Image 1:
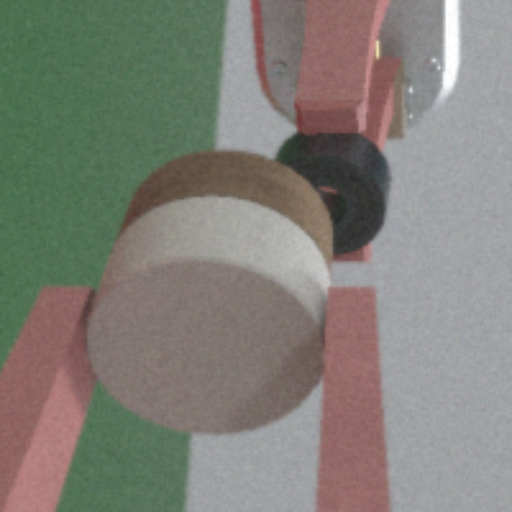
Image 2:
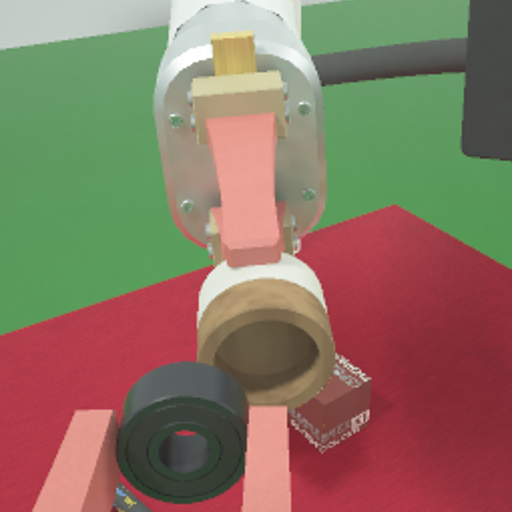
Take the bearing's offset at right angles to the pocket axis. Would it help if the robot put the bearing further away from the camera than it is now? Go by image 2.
Yes
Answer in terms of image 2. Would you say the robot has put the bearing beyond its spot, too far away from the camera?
No
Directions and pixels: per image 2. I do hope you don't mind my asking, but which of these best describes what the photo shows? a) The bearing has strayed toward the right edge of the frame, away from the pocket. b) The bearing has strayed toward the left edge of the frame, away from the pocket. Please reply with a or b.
b
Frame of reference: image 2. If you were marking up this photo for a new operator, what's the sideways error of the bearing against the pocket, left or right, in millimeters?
Left, 16.7 mm
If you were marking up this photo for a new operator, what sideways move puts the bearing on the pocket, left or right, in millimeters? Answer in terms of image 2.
Right, 16.7 mm
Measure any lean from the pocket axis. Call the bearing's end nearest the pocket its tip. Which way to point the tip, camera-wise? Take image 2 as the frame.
Toward the camera.
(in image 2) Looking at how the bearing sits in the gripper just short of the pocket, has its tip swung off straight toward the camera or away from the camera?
Its tip has swung 7° away from the camera.
